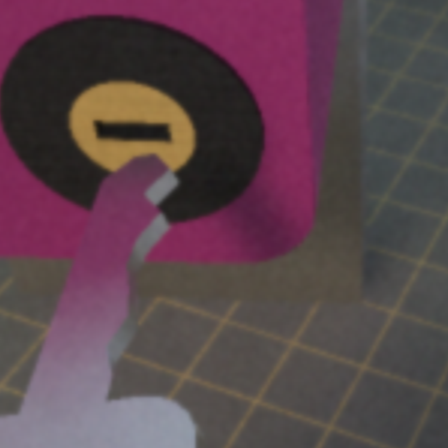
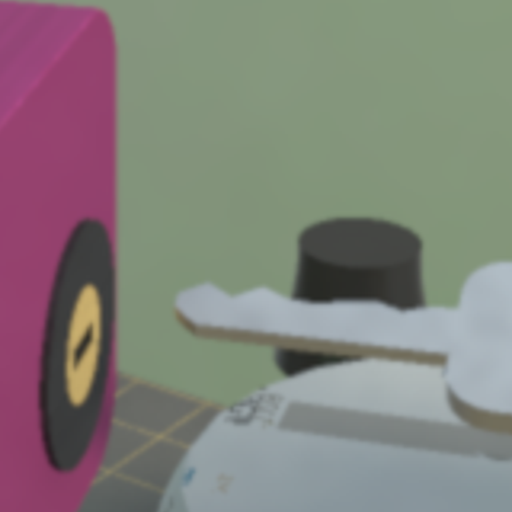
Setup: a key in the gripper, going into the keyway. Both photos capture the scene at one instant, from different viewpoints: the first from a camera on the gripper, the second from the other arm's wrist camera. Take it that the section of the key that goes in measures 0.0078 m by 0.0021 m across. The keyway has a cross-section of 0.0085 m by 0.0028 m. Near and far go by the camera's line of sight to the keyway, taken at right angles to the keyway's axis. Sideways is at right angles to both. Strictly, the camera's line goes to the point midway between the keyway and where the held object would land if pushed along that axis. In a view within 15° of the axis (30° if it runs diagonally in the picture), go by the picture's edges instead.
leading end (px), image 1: (148, 162)
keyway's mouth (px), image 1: (133, 131)
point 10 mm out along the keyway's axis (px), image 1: (112, 190)
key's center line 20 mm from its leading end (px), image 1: (102, 307)
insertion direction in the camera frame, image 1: [0.00, -0.69, 0.73]
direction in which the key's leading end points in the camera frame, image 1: [0.00, -0.69, 0.73]
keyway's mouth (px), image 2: (83, 345)
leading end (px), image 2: (177, 305)
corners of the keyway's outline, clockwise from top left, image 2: (92, 318), (93, 340), (73, 372), (73, 350)
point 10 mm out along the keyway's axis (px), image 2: (166, 355)
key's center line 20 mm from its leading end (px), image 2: (347, 325)
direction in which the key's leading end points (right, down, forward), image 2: [-0.96, -0.08, 0.28]
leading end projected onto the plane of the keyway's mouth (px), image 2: (93, 295)
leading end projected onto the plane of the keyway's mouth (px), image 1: (167, 102)

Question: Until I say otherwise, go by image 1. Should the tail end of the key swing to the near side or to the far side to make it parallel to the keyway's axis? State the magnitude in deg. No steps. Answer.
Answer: 0 degrees

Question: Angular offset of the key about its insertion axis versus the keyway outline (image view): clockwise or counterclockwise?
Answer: counterclockwise

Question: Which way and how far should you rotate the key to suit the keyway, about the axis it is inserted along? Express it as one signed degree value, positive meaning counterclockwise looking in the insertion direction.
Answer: -15°

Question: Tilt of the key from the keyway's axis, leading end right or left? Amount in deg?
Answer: 0 degrees

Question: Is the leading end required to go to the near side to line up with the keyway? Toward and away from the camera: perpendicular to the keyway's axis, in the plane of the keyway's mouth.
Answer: no

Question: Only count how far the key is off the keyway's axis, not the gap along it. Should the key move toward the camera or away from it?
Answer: away
